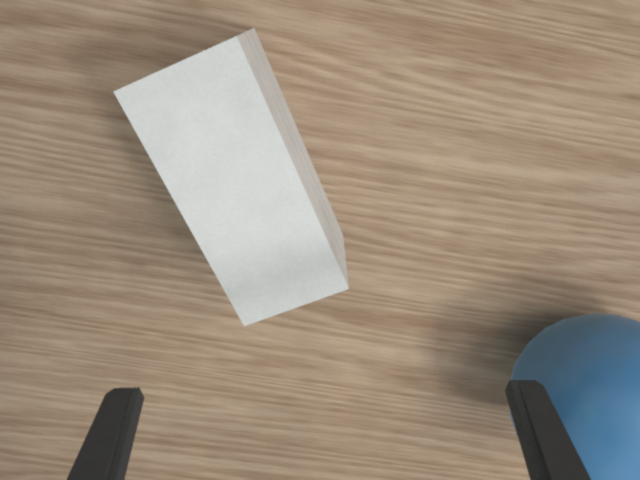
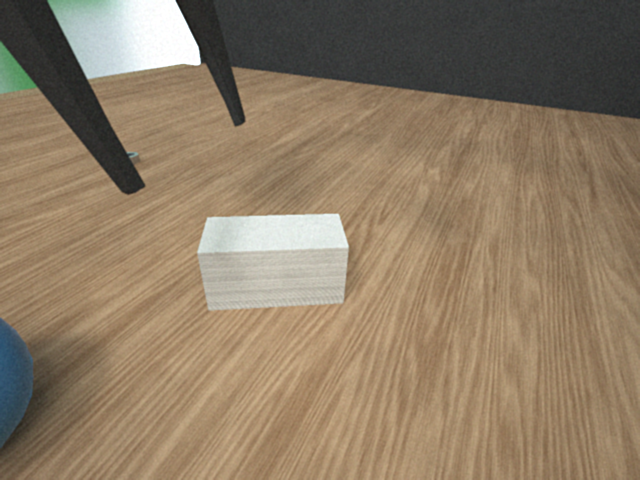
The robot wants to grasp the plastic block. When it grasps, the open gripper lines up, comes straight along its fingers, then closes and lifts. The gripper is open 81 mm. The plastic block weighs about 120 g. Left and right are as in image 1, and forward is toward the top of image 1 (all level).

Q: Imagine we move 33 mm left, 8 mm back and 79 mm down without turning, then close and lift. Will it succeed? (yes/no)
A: no

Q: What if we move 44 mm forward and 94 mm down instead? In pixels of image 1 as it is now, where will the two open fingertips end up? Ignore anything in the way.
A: (204, 109) and (437, 105)
